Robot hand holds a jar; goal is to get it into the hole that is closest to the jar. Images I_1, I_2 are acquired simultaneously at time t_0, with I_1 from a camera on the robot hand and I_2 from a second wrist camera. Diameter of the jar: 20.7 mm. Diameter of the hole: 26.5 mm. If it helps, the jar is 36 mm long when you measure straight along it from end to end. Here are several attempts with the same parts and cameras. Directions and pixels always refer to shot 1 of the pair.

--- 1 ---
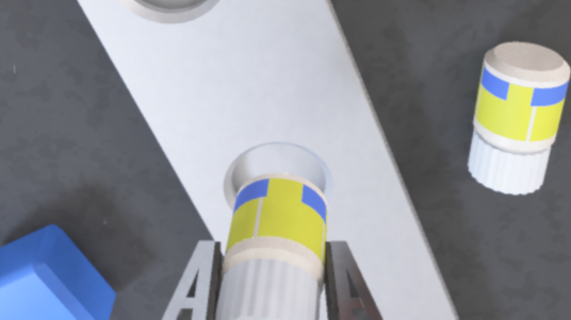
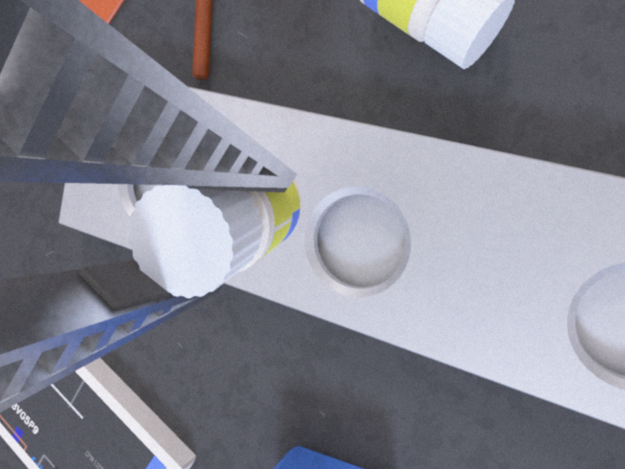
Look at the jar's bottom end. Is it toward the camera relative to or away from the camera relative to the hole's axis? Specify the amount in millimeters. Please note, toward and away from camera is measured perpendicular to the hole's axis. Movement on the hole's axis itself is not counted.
toward, 18 mm
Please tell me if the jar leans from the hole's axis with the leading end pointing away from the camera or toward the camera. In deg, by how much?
toward, 10°

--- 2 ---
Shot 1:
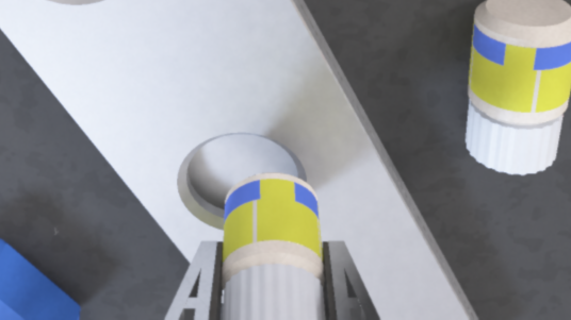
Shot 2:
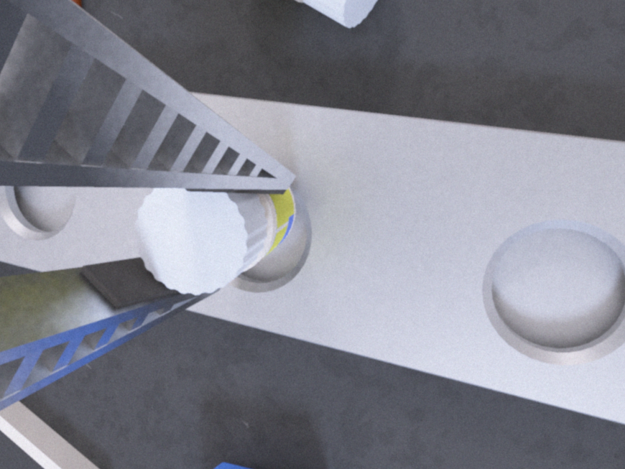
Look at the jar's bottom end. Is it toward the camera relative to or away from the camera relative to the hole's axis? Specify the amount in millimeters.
toward, 2 mm
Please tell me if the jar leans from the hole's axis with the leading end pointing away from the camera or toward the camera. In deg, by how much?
toward, 9°

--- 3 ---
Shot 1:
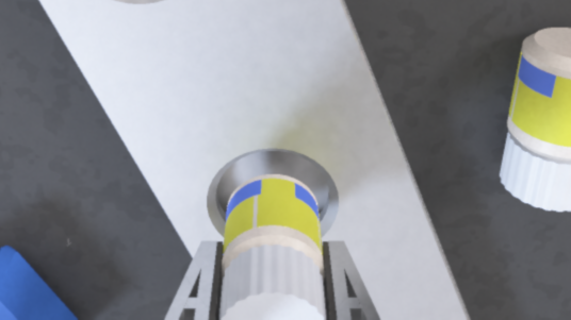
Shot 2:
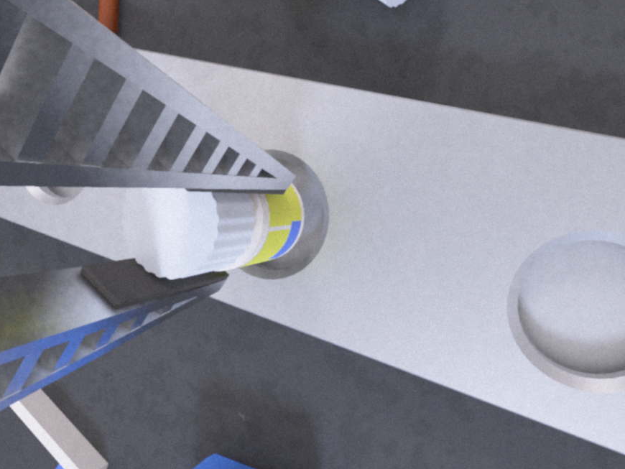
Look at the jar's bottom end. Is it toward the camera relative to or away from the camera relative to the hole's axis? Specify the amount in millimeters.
0 mm
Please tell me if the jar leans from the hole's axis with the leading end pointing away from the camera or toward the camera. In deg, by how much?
0°
